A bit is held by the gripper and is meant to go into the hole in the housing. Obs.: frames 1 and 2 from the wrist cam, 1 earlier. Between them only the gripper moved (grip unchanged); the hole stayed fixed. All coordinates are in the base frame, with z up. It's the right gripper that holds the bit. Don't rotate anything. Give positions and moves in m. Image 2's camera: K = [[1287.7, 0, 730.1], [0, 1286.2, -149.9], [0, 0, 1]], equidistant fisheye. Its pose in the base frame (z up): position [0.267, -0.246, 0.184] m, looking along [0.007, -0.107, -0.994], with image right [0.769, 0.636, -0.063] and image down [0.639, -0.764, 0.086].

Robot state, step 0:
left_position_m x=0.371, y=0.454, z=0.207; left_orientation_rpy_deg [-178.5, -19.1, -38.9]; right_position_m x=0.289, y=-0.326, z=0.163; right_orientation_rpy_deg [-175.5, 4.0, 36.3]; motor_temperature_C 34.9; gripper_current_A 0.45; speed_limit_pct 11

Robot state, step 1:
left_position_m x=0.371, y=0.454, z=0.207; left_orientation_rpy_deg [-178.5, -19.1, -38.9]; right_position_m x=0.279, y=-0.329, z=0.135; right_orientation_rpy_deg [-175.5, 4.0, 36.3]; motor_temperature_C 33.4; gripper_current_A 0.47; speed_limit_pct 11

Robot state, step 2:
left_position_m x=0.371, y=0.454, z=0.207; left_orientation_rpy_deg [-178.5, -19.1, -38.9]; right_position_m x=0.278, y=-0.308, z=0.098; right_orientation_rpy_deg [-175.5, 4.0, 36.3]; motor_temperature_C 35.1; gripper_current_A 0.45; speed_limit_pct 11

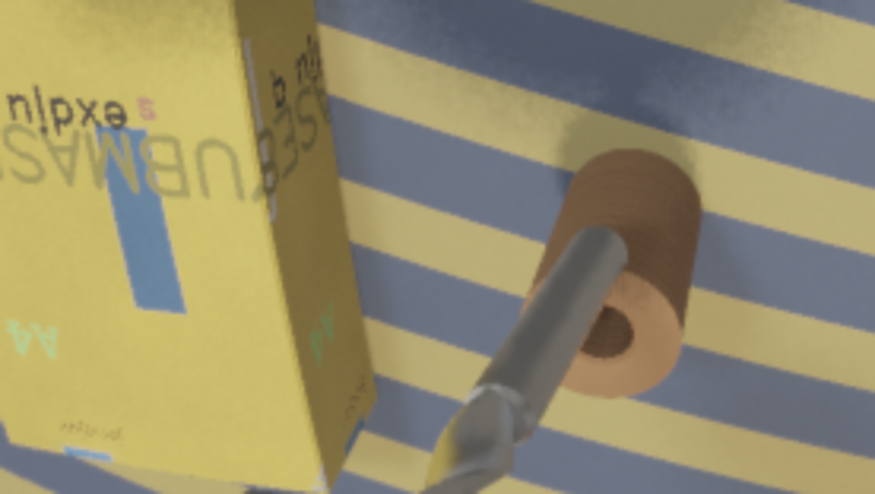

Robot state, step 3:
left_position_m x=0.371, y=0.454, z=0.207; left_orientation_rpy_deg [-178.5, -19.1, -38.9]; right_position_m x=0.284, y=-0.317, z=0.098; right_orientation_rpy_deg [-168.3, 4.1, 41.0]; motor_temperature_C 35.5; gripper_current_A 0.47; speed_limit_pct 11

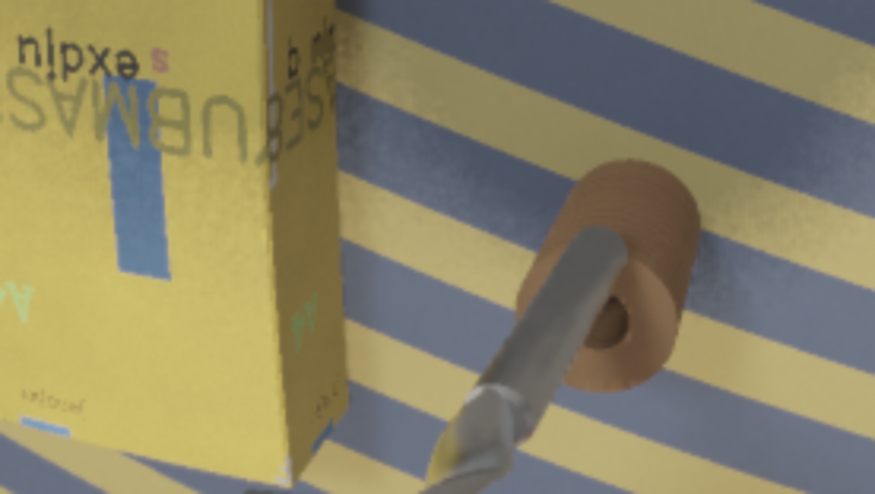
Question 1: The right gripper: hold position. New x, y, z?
x=0.284, y=-0.317, z=0.098
